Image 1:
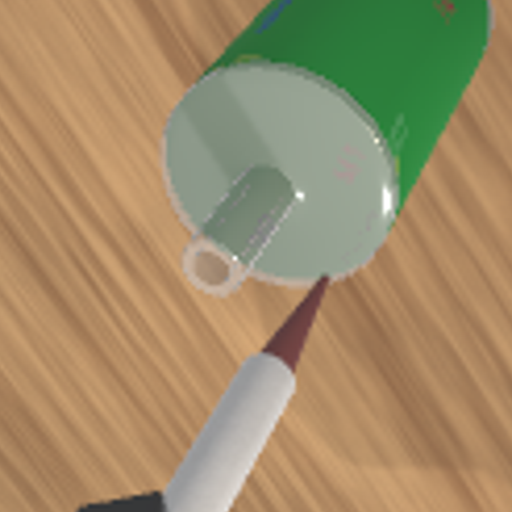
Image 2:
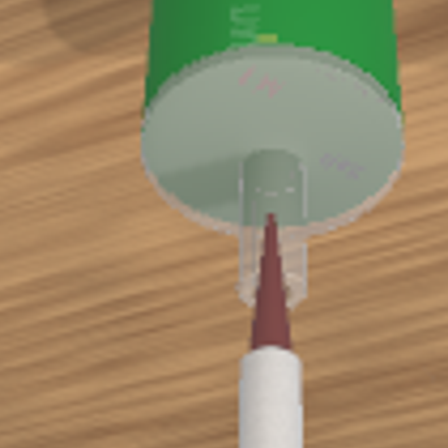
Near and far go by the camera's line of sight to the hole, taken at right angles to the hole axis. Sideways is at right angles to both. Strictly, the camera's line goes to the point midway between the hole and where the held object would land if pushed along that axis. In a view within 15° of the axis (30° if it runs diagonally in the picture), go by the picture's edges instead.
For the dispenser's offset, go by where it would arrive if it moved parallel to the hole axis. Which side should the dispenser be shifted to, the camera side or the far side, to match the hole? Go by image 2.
The far side, 22 mm.
